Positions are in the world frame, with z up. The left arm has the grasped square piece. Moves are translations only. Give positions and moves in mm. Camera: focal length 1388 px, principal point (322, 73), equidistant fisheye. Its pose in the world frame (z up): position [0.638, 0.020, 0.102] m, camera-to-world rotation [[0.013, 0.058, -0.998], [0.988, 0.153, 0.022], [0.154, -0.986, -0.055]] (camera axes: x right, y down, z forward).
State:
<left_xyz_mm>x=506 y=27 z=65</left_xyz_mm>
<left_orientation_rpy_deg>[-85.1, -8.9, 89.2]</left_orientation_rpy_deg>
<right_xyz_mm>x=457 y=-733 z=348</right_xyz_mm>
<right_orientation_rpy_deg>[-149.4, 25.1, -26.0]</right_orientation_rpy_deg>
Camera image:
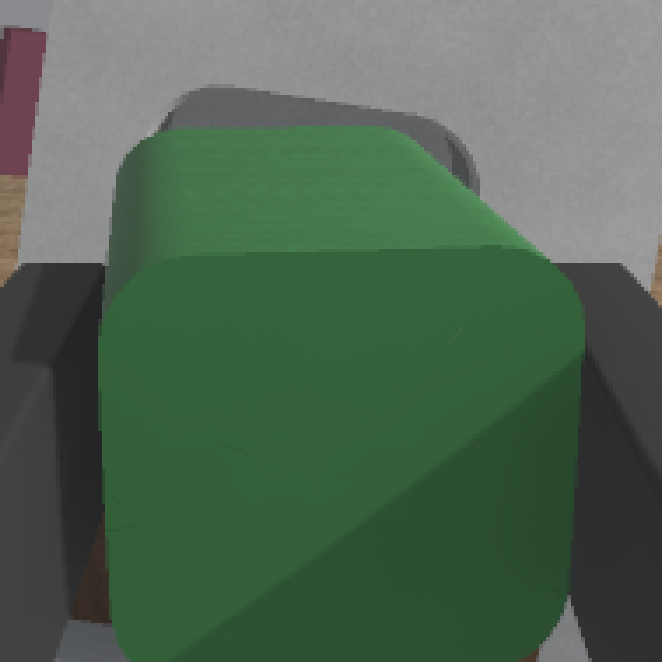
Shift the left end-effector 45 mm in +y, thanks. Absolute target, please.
x=506 y=72 z=65
